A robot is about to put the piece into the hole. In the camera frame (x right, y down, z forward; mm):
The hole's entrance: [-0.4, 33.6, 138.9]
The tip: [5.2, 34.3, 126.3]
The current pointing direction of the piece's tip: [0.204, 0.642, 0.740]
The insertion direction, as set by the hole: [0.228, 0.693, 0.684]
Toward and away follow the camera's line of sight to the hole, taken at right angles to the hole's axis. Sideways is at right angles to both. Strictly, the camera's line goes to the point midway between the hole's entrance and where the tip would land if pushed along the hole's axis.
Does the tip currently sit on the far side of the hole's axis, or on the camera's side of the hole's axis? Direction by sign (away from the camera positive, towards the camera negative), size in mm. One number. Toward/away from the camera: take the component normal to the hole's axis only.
-11.4
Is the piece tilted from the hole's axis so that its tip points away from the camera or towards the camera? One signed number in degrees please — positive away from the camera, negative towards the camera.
+5
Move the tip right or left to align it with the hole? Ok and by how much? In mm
Left, 3.9 mm
